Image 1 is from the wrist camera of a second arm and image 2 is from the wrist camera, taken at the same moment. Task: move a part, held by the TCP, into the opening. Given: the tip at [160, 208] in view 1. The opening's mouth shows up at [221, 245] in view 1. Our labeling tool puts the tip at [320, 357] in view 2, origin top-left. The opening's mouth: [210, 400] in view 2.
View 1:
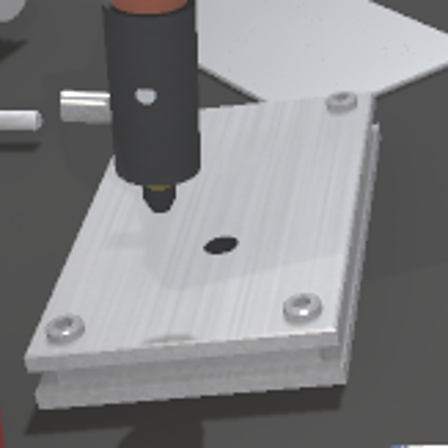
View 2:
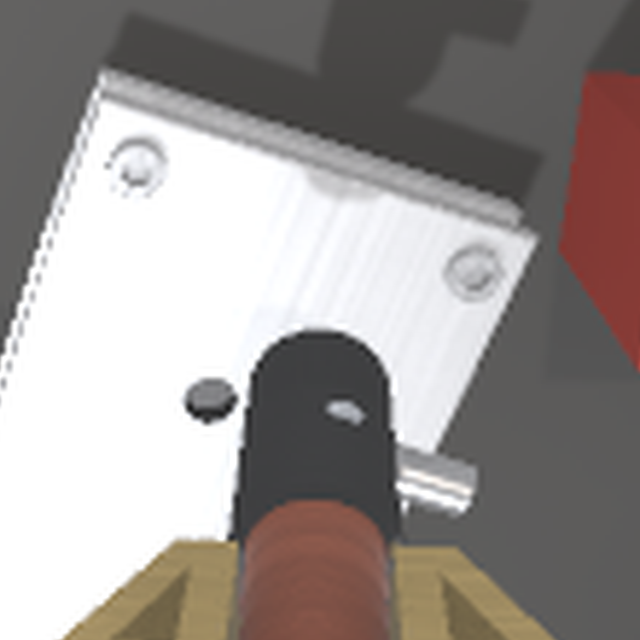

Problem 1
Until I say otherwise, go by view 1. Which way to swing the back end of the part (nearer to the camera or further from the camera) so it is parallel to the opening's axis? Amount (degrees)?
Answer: Further, 2°

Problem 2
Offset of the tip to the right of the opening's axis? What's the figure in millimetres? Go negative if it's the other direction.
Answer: -7.9

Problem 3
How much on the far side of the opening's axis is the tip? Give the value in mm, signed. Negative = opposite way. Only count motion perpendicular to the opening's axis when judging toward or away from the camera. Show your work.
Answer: View 1: tip at [160, 208], opening at [221, 245]
View 2: tip at [320, 357], opening at [210, 400]
Let g be the gap along the axis, d the offset away from view 1's camera, and s the offset to the right in view 1
s ≈ -7.9 mm
In view 1 it looks 7.3 mm out along the axis: 0.88 g + 0.47 d + 0.01 s = 7.3
In view 2 it looks -2.5 mm out along the axis: 0.53 g + 0.83 d - 0.17 s = -2.5
Solving: g = 16.5 mm, d = -15.2 mm
Answer: -15.2

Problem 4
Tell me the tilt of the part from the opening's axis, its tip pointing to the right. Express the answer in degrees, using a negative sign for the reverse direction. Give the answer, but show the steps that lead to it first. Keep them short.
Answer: Tip at [160, 208]
30 mm back along its center line: [150, 20]
If it were straight, that would be at [114, 21]
The difference has a component of 34.9 px to the right
At about 7.17 px/mm, that's 34.9 / 7.17 = 4.9 mm
Its back end leans asin(4.9 / 30) = 9° that way, so its tip points to the left
Answer: -9
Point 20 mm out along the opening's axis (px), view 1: [196, 135]
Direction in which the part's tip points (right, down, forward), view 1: [-0.04, 0.84, 0.54]
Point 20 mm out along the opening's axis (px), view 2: [227, 510]
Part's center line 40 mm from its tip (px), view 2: [314, 616]
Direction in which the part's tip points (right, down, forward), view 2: [-0.08, -0.33, 0.94]
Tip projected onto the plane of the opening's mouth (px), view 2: [298, 277]
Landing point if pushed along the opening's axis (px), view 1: [182, 301]

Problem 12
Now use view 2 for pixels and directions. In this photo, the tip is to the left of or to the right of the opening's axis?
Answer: Right

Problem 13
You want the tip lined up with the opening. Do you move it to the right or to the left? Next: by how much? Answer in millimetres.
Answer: Left, 11.6 mm
